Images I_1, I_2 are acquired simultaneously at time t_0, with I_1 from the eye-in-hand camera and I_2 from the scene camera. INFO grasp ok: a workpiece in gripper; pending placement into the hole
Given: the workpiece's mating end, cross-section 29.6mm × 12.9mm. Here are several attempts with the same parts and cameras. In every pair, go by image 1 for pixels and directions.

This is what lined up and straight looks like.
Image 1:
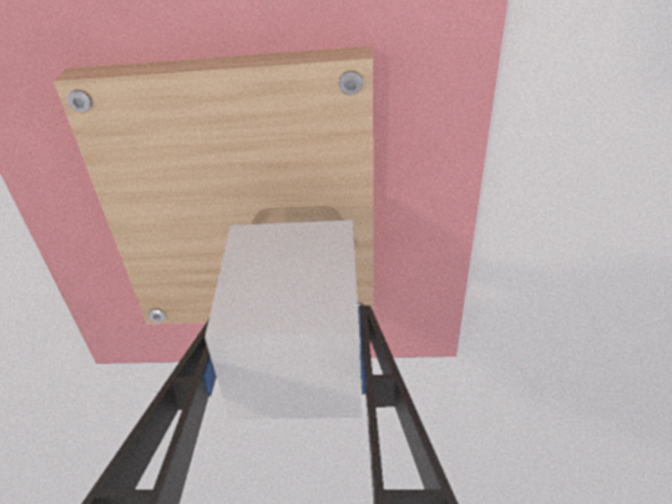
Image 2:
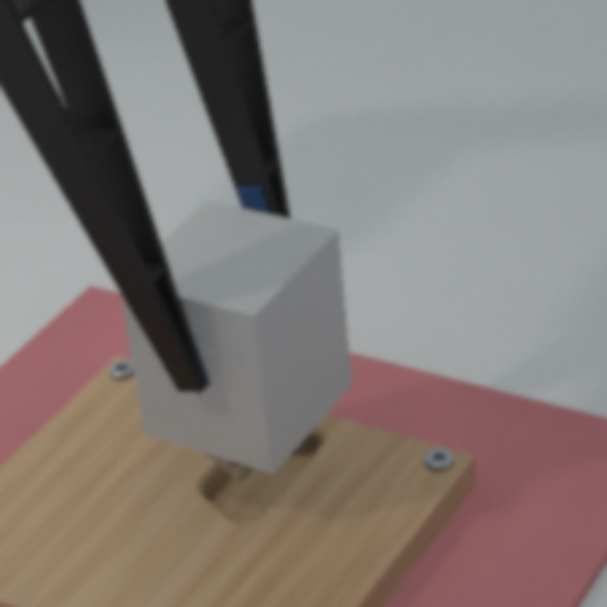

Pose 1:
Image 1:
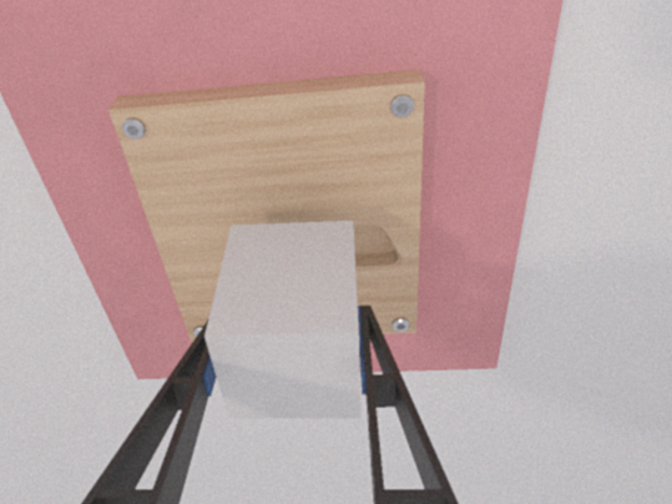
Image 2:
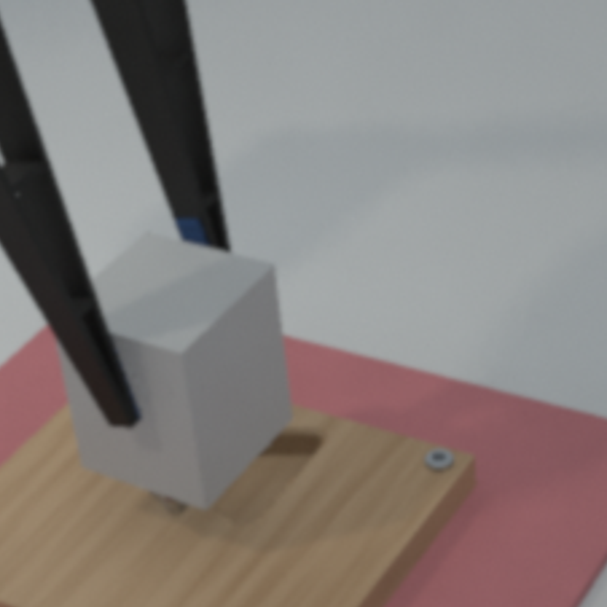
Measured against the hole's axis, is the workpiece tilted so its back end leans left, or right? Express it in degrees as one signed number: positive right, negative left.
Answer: 0

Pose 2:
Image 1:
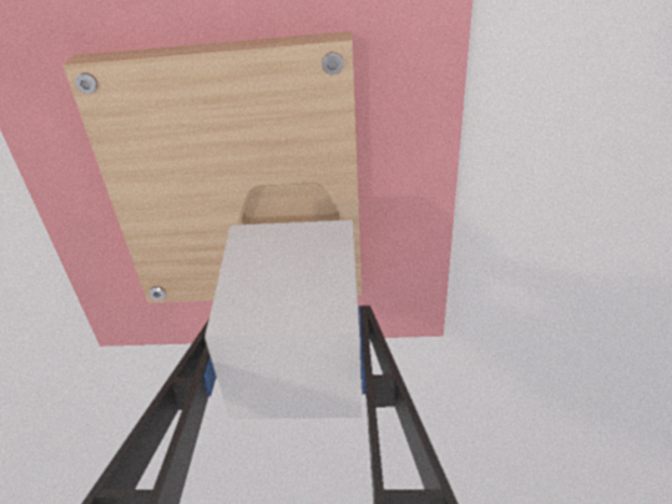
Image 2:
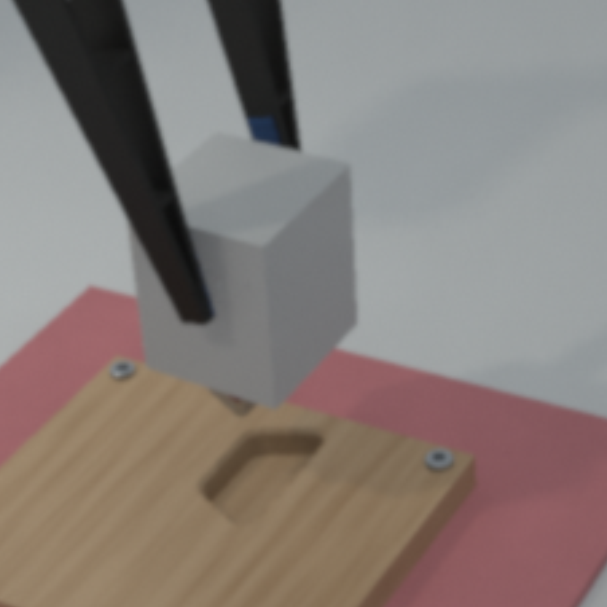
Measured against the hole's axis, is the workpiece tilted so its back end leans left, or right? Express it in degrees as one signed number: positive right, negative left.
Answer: 0
